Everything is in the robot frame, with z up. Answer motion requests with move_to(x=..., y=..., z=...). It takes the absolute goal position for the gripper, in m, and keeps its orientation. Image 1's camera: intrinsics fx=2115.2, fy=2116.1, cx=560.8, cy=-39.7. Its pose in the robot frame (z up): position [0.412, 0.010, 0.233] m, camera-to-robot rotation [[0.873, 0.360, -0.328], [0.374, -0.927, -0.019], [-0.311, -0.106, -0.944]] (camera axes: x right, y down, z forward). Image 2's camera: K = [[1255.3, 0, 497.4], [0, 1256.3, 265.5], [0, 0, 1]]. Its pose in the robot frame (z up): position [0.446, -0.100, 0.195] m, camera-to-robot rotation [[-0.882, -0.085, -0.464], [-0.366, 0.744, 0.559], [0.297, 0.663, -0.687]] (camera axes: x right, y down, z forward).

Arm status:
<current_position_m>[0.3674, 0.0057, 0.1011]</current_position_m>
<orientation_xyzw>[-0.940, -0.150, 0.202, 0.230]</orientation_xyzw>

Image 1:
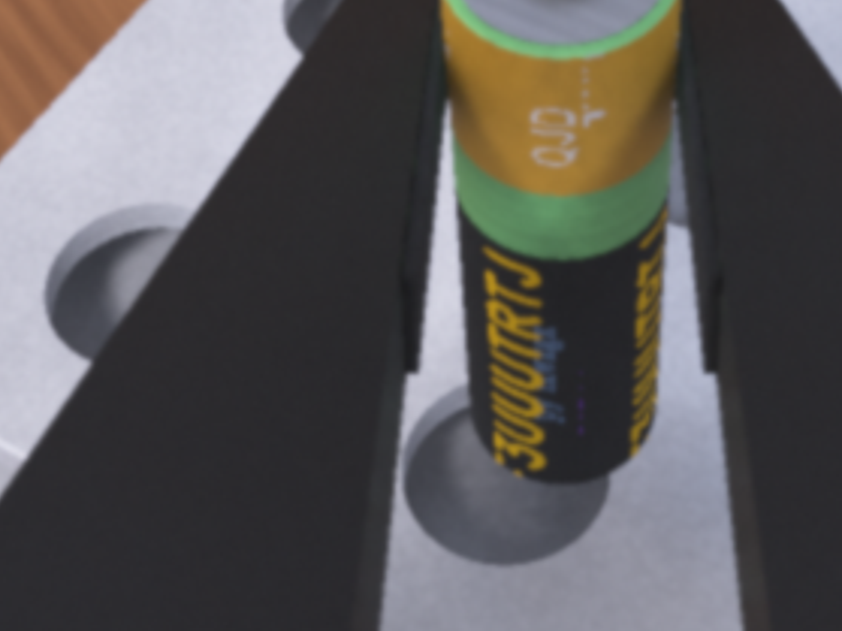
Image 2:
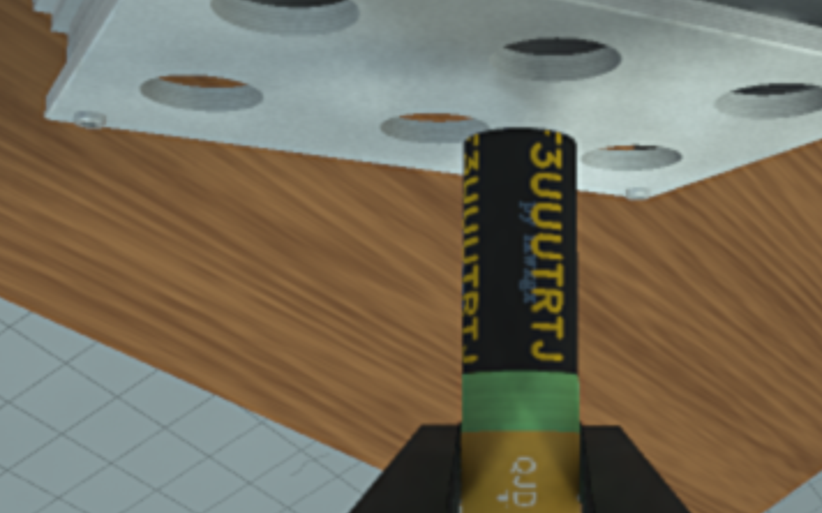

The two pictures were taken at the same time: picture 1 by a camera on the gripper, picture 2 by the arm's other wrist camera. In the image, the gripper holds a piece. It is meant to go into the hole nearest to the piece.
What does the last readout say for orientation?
[-0.940, -0.150, 0.202, 0.230]
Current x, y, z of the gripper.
[0.3674, 0.0057, 0.1011]
